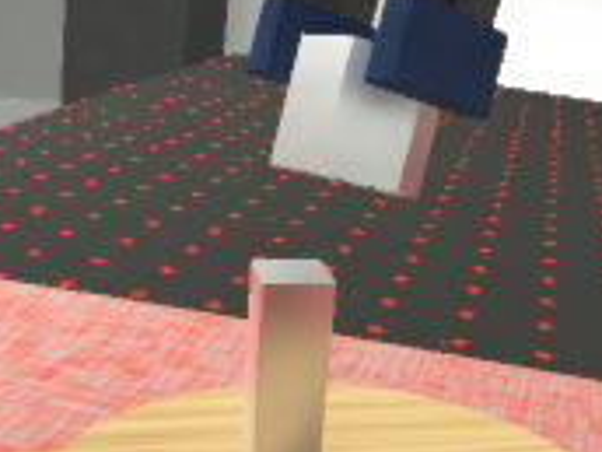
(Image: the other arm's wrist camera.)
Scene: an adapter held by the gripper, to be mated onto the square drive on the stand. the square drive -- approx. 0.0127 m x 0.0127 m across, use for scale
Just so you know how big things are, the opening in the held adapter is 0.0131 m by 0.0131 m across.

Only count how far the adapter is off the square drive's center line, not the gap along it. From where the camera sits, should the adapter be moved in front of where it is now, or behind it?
in front
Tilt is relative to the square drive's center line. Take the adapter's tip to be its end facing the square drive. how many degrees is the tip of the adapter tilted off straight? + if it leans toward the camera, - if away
+14.3°
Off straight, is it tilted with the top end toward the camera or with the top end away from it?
Top away
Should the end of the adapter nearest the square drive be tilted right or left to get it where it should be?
right
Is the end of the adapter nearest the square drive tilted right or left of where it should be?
left
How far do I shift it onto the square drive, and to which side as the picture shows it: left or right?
8 mm to the left
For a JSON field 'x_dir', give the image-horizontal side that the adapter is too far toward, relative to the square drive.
right
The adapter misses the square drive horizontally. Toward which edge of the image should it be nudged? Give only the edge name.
left
